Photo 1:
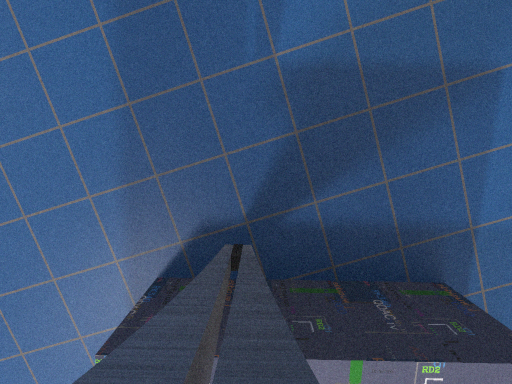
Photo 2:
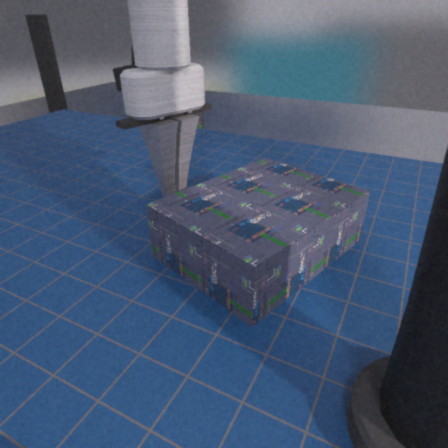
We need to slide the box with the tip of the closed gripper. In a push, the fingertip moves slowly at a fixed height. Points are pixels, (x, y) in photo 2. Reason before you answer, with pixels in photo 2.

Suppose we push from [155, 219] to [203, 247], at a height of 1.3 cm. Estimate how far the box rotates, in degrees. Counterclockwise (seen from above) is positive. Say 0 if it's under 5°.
Center of mass: [260, 224]
Looking along the push, its line passes 5.4 cm right of the center of mass.
Pushing on the right turns it counterclockwise.
Answer: 16
